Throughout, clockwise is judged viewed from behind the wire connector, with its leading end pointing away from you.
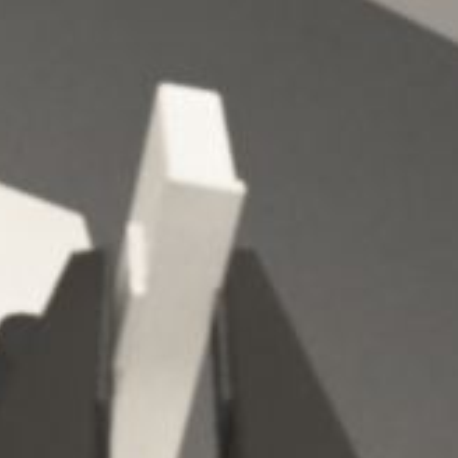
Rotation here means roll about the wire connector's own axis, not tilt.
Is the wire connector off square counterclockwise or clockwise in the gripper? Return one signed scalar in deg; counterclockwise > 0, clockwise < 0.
-12
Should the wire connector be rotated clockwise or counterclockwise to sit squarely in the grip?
Counterclockwise
